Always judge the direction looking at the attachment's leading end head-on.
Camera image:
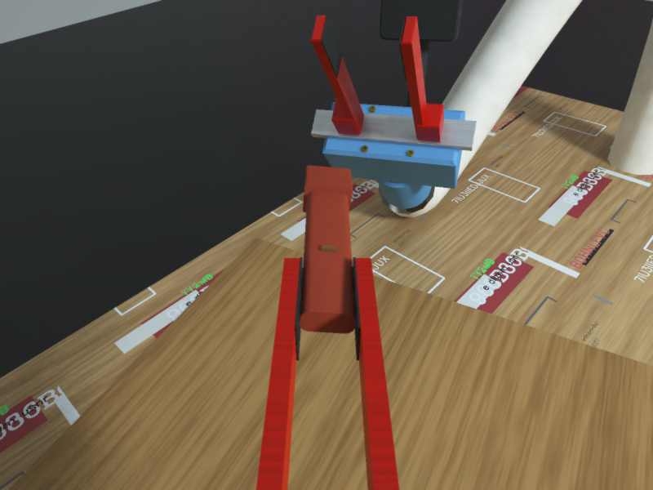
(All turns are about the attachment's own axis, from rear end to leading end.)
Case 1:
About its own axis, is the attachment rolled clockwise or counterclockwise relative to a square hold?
Counterclockwise
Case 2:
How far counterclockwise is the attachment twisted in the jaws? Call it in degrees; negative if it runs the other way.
5
